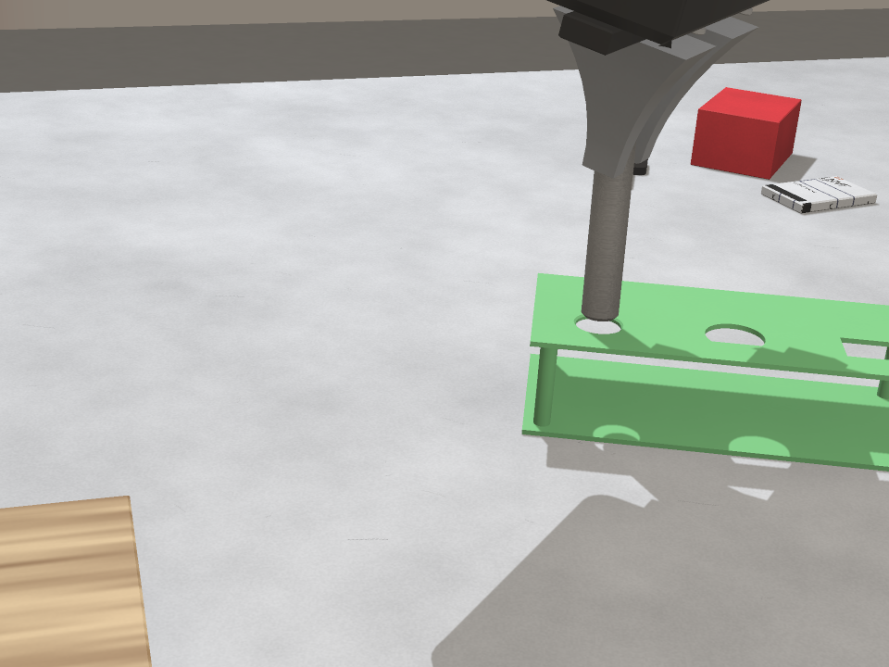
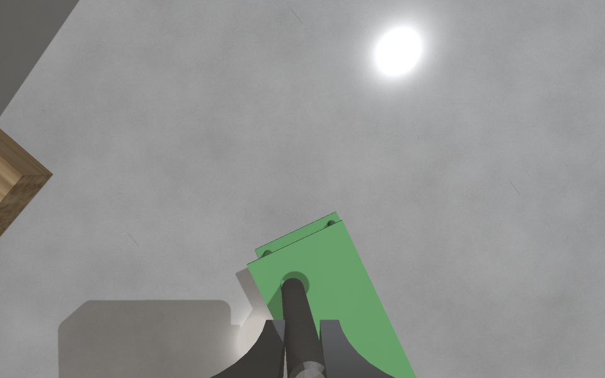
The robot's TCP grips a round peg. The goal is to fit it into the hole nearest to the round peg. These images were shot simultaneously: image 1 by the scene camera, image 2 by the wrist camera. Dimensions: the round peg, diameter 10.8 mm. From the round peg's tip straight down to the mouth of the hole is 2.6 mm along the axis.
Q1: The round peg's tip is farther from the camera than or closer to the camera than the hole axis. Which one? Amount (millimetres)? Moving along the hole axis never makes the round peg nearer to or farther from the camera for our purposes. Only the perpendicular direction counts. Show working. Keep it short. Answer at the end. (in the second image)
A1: The second image: tip at [292, 288], hole at [294, 285]
The first image: tip at [599, 316], hole at [598, 323]
Let g be the gap along the axis, d the offset away from the second image's camera, and s the offset to the right in the second image
s ≈ -1.0 mm
In the second image it looks 1.4 mm out along the axis: 0.36 g + 0.93 d + 0.01 s = 1.4
In the first image it looks 1.9 mm out along the axis: 0.91 g - 0.19 d + 0.36 s = 1.9
Solving: g = 2.6 mm, d = 0.5 mm
Answer: Farther, 0.5 mm
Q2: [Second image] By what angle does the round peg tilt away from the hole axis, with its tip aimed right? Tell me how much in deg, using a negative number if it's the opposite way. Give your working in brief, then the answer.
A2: Tip at [292, 288]
50 mm back along its center line: [301, 337]
If it were straight, that would be at [287, 346]
The difference has a component of 12.9 px right
At about 3.07 px/mm, that's 12.9 / 3.07 = 4.2 mm
Its rear end leans asin(4.2 / 50) = 5° that way, so its tip points left
Answer: -5
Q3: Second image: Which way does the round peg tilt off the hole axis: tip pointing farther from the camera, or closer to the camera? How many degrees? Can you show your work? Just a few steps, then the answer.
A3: If it were straight, the round peg would be seen about 21° from end-on
It's seen about 18° from end-on
Its rear end leans 21 - 18 = 3° closer to the camera, so its tip points farther from the camera
Answer: Farther, 3 deg
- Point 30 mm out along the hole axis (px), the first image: [609, 226]
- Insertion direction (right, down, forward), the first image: [-0.06, 0.90, 0.42]
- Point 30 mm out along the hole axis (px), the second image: [292, 313]
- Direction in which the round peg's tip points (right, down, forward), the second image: [-0.09, -0.02, 1.00]
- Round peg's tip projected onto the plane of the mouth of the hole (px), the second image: [292, 286]
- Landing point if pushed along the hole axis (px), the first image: [598, 324]
